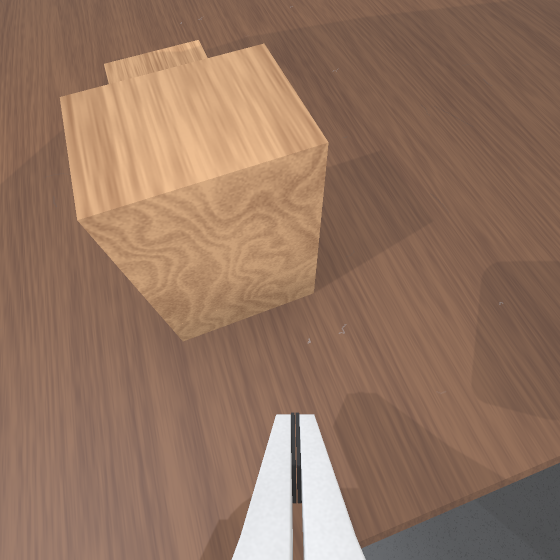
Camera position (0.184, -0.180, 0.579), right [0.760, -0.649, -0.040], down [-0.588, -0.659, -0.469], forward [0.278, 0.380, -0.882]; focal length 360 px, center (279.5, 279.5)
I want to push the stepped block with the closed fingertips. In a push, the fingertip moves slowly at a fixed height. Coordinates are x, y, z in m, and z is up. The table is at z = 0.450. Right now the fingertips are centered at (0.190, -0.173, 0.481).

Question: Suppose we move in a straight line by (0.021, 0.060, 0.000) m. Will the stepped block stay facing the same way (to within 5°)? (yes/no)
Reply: yes
